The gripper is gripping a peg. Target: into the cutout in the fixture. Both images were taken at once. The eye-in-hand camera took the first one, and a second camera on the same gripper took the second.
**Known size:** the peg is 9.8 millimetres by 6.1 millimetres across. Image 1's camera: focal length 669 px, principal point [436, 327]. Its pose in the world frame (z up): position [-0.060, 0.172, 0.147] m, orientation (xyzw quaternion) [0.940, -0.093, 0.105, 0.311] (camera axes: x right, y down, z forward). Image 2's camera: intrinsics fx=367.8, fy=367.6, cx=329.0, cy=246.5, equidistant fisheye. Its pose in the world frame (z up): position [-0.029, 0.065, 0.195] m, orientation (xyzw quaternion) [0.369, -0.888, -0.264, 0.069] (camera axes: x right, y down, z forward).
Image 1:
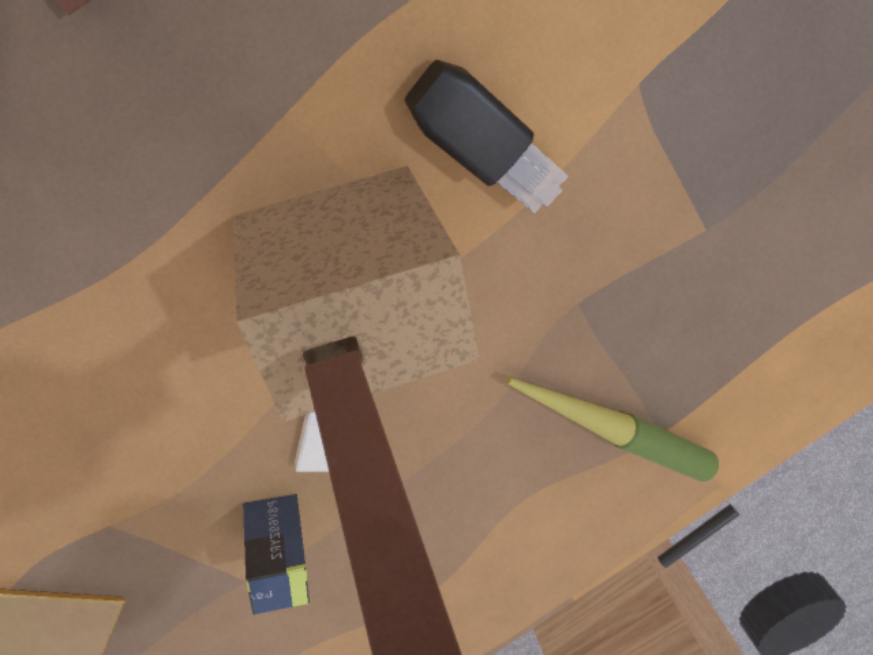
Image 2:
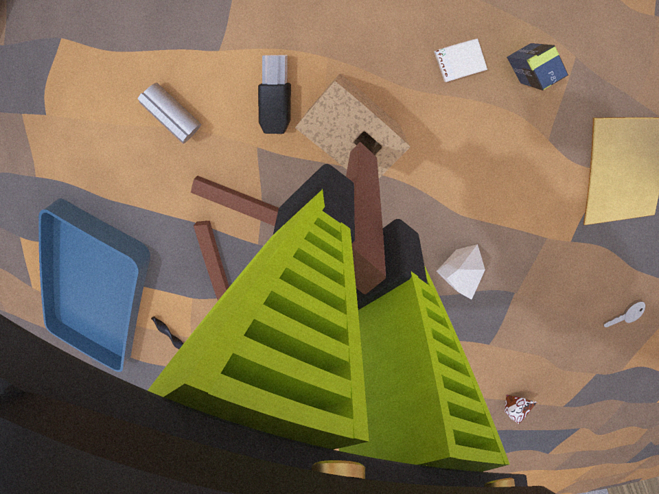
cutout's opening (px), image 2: [368, 144]
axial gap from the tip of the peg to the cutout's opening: 7.3 mm
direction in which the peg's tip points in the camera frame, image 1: [-0.30, -0.56, 0.77]

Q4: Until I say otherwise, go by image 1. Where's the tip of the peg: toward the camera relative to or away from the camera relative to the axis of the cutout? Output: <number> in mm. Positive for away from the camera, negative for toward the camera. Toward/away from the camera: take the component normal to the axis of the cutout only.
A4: -3.0

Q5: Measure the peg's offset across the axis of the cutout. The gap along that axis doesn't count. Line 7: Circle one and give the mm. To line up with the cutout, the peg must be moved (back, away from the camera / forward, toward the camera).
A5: Back, away from the camera, 3.0 mm
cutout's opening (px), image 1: [333, 358]
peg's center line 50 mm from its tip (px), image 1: [405, 616]
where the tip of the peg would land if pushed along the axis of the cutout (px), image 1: [329, 347]
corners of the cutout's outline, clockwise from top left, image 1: [301, 353], [356, 336], [365, 363], [312, 380]
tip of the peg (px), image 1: [334, 370]
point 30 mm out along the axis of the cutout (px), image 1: [359, 472]
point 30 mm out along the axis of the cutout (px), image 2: [370, 167]
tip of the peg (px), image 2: [363, 155]
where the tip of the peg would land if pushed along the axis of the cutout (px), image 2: [363, 150]
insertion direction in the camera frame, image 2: [0.07, -0.52, 0.85]
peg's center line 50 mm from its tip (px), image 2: [361, 200]
